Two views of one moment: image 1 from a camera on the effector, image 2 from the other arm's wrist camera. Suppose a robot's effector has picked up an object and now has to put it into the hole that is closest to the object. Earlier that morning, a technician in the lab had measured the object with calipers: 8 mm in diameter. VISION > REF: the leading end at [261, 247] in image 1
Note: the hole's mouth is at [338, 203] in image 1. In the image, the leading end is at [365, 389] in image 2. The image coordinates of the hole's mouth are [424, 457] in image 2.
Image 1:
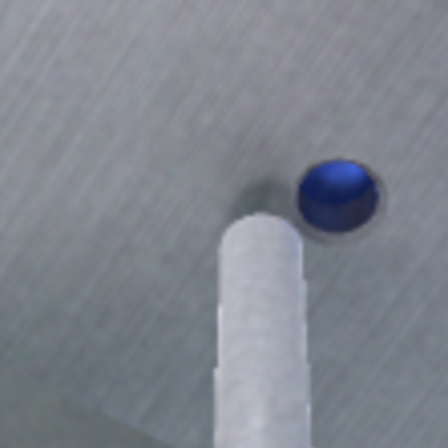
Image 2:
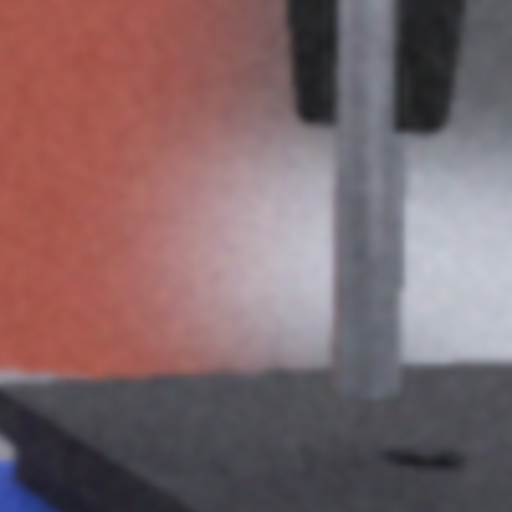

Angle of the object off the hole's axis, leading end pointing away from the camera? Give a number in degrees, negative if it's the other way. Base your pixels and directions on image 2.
4.4

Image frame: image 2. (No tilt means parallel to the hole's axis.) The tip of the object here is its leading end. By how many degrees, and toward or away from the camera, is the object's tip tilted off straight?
4.4 degrees, away from the camera.

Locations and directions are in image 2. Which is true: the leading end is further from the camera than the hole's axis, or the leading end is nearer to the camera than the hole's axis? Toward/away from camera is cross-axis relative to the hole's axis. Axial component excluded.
further

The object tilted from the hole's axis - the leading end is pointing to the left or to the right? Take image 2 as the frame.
right

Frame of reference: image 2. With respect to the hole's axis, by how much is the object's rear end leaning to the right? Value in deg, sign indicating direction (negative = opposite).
-2.3

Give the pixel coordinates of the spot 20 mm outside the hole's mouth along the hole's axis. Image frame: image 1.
[350, 327]

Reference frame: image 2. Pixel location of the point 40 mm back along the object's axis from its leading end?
[373, 40]

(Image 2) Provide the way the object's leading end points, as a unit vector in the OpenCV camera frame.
[-0.04, 0.94, 0.35]

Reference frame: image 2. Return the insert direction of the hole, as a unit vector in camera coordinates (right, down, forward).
[-0.07, 0.96, 0.28]

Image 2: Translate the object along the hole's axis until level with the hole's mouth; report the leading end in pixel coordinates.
[362, 447]

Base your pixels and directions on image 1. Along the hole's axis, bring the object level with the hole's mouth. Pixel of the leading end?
[261, 208]

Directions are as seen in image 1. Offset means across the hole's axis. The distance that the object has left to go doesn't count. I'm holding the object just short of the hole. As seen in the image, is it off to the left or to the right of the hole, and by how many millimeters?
To the left, 8.0 mm

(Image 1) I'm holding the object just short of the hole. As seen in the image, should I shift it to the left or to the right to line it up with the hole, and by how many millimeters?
To the right, 8.0 mm
